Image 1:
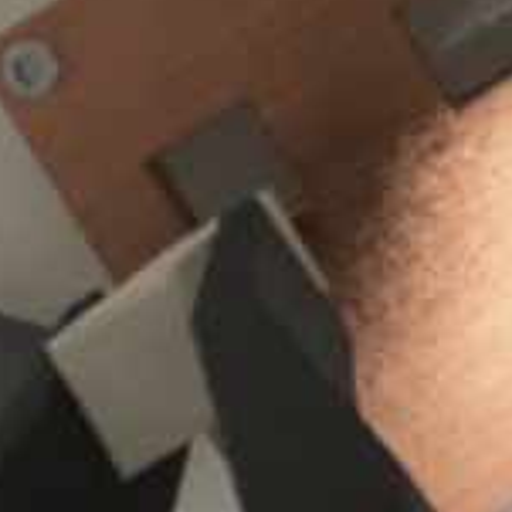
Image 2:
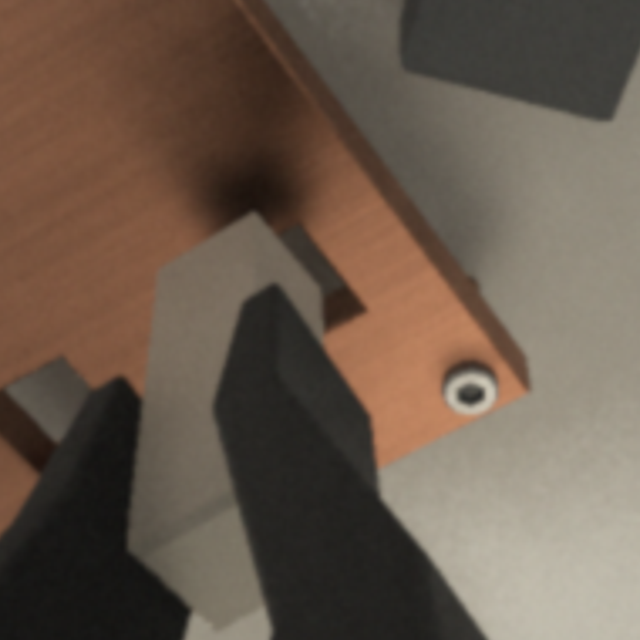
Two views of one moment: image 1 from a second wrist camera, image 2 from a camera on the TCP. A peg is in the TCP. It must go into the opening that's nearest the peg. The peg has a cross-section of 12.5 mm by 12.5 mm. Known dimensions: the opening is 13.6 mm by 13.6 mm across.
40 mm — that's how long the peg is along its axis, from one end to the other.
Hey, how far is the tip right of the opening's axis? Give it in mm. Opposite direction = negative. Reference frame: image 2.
-5.0
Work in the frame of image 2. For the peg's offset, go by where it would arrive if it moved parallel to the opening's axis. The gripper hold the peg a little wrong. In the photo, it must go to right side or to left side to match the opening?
Right side
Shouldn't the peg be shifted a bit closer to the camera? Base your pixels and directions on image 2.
No
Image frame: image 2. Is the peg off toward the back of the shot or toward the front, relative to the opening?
Toward the front
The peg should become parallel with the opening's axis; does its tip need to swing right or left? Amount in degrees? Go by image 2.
5° right
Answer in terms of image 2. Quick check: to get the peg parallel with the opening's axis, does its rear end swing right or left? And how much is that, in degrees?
5° left
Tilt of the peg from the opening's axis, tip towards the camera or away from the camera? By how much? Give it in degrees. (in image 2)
1° towards
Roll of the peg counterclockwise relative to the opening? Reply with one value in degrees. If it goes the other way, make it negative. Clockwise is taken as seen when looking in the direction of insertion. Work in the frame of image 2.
0
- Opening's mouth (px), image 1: (225, 182)
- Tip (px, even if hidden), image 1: (251, 264)
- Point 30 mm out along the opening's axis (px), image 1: (177, 246)
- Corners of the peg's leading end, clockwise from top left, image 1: (185, 246), (267, 196), (318, 281), (235, 331)
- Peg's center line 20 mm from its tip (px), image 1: (205, 312)
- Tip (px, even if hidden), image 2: (240, 273)
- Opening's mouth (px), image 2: (282, 295)
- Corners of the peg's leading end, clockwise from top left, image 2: (170, 265), (252, 216), (308, 282), (228, 329)
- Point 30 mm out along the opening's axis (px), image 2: (259, 485)
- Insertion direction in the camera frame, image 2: [-0.03, -0.40, 0.92]
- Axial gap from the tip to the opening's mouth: 6.5 mm
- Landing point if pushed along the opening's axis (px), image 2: (246, 240)
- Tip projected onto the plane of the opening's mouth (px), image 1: (259, 249)
